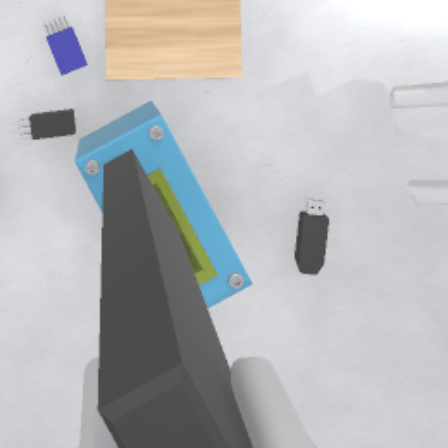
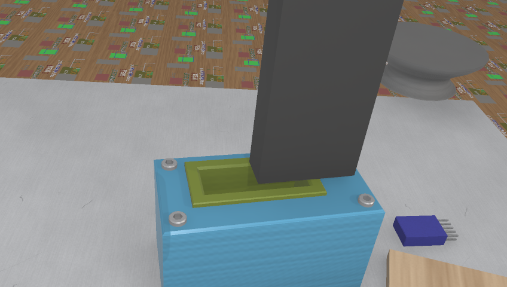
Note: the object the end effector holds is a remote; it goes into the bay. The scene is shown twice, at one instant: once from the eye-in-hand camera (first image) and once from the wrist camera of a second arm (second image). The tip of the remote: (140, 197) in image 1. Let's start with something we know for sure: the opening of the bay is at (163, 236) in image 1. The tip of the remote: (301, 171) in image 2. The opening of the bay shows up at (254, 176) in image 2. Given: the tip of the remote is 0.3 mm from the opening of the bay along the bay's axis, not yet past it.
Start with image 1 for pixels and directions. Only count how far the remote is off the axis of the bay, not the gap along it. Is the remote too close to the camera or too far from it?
Too close

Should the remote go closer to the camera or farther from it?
Farther

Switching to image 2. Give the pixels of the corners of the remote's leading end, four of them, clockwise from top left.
(253, 166), (338, 159), (349, 176), (260, 183)

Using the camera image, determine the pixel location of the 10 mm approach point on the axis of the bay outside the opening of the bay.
(257, 154)

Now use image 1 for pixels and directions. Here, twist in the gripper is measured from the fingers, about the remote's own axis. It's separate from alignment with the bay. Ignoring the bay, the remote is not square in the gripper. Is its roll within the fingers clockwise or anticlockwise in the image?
Anticlockwise

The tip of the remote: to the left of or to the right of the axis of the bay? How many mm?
left, 4.7 mm

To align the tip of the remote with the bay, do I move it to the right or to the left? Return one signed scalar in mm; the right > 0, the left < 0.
4.7

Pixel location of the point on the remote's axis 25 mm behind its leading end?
(145, 219)

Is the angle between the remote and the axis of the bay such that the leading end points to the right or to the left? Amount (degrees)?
0°

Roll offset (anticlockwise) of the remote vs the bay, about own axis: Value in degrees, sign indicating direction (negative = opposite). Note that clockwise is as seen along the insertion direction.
1

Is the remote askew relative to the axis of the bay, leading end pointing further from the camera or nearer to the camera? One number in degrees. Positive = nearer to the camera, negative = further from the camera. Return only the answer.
-1

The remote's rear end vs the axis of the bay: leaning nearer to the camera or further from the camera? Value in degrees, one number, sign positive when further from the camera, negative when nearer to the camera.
-1

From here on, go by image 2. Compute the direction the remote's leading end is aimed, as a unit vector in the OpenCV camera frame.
[-0.10, 0.82, 0.57]

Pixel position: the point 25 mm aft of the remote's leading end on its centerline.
(312, 115)

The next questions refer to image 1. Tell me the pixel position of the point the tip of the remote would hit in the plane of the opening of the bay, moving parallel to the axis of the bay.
(140, 196)

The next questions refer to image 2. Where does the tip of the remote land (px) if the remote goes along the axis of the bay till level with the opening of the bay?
(301, 171)

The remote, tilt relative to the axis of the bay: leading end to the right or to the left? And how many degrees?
left, 1°

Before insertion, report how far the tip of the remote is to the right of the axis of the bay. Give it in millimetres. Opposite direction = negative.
17.2

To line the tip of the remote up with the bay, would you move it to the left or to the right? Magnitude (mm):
left, 17.2 mm
